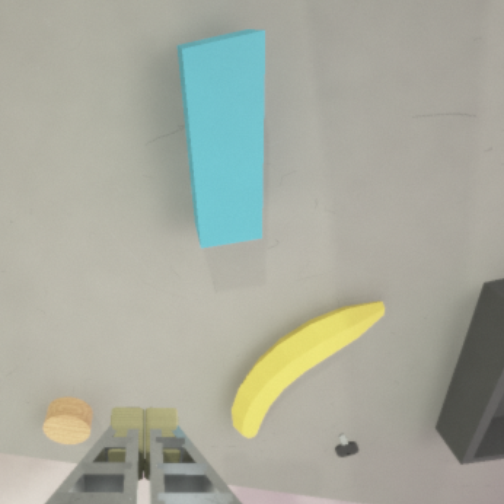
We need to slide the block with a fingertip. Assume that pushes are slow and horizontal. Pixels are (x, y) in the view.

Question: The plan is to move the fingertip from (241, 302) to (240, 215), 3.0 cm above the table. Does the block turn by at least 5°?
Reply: No.
